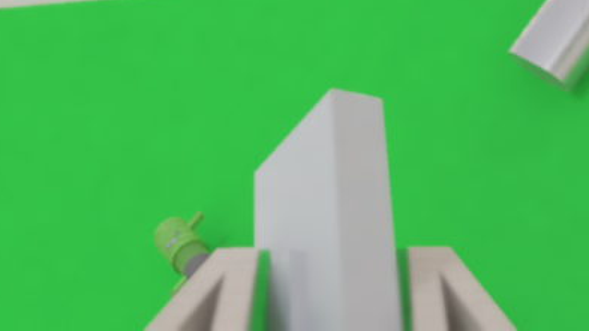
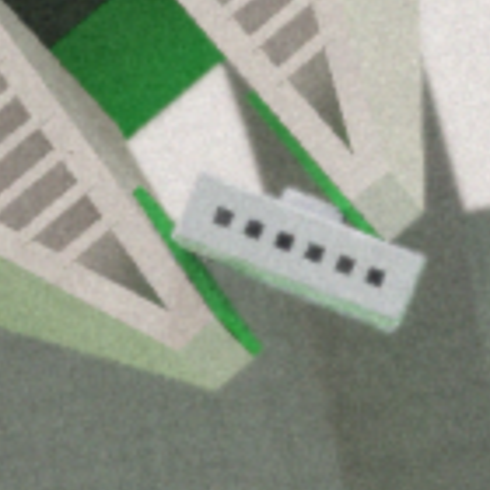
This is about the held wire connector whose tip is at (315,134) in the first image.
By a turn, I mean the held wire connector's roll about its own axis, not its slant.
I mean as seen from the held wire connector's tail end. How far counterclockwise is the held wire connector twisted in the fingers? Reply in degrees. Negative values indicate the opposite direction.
-28
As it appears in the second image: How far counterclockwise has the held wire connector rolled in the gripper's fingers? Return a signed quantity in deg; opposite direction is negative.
28
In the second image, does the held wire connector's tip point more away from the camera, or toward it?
toward
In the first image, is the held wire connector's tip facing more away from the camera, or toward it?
away
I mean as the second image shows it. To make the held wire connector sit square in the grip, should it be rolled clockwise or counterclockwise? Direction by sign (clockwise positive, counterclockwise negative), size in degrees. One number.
28
